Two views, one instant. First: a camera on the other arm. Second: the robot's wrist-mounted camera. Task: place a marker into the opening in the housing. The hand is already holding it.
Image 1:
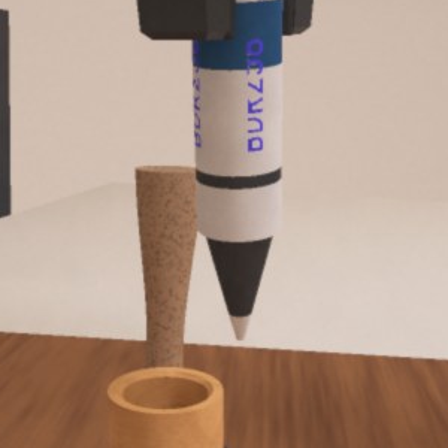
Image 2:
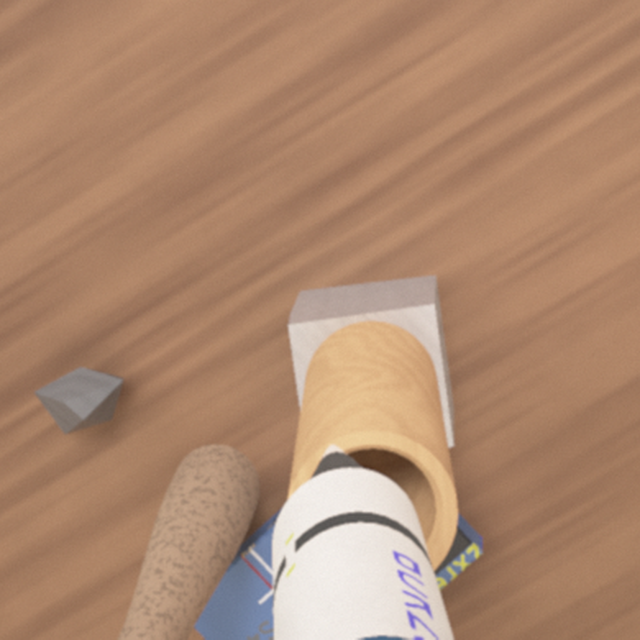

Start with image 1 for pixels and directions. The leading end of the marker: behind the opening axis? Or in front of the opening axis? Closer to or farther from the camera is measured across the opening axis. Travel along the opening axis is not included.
In front

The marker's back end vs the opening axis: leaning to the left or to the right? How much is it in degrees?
Left, 1.3°

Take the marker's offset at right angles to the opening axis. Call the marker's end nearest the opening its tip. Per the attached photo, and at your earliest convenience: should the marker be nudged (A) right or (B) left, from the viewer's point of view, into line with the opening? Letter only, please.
B

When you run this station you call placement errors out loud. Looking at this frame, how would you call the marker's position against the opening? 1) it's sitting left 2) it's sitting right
2

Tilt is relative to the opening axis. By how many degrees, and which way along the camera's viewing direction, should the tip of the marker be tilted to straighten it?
5.9° toward the camera

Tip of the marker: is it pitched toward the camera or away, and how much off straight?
Away, 5.9°
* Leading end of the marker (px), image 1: [240, 339]
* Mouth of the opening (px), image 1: [165, 389]
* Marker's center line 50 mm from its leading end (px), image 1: [237, 124]
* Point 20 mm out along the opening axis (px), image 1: [164, 310]
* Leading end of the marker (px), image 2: [332, 451]
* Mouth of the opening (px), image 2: [372, 514]
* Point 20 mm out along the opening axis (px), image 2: [372, 585]
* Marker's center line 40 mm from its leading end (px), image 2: [355, 598]
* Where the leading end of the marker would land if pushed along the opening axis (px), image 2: [336, 407]
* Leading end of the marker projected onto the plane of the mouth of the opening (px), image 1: [239, 399]

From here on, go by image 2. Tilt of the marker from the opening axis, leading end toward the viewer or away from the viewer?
Away

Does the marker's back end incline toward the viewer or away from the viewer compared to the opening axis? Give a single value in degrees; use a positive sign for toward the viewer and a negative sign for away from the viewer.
2.7
